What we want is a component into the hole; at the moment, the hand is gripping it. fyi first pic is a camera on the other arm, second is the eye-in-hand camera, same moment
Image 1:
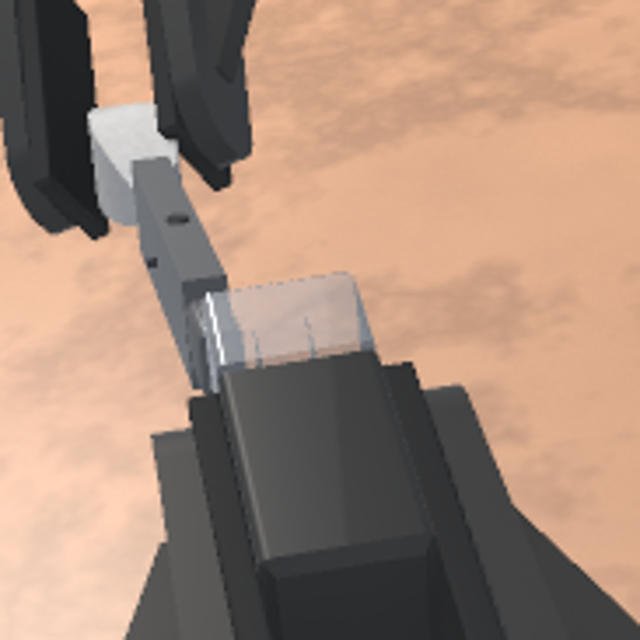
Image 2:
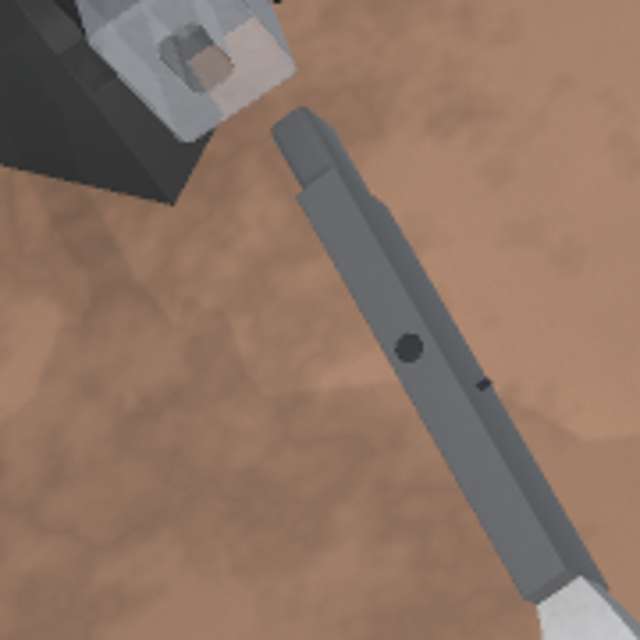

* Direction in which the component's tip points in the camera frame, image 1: [0.11, 0.32, -0.94]
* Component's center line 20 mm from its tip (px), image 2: (440, 372)
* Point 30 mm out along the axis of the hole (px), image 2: (308, 378)

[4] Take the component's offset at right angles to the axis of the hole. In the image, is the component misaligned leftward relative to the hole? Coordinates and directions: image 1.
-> Yes

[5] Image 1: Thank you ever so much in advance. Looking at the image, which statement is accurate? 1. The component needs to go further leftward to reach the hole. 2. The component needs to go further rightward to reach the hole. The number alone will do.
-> 2
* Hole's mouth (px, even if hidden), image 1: (283, 349)
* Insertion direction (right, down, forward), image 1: [0.10, 0.60, -0.79]
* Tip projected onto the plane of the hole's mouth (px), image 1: (235, 419)

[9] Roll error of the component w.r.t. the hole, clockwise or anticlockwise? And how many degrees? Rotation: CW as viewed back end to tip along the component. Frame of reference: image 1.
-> 3° anticlockwise
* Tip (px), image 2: (301, 129)
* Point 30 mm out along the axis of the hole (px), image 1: (217, 94)
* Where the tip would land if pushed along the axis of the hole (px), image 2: (281, 78)
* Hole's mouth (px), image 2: (196, 58)

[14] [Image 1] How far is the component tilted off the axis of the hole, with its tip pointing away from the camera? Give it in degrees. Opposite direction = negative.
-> -18
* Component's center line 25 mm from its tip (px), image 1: (173, 249)

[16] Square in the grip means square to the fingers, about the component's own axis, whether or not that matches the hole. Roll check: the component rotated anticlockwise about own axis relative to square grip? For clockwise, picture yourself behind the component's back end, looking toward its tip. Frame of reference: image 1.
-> Yes
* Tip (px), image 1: (223, 365)

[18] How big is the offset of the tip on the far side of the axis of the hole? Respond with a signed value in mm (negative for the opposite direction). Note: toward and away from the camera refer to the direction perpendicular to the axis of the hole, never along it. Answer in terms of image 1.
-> 4.8
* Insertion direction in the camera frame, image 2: [-0.29, -0.76, 0.58]

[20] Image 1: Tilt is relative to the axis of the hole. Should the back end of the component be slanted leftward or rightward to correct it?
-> It should be slanted rightward.

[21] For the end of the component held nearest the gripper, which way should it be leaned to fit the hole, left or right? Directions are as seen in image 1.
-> right
